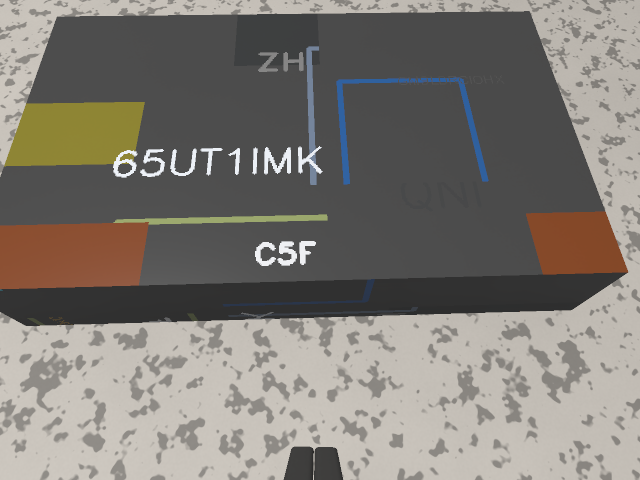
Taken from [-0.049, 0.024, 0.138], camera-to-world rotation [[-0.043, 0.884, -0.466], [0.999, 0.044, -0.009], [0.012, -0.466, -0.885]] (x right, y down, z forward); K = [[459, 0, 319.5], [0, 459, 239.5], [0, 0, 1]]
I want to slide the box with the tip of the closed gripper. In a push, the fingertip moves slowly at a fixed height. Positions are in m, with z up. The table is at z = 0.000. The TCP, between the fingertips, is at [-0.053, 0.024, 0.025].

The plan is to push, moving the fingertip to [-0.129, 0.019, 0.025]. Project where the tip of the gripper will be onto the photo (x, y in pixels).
[310, 178]

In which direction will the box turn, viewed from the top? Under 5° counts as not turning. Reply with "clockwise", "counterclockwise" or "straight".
straight
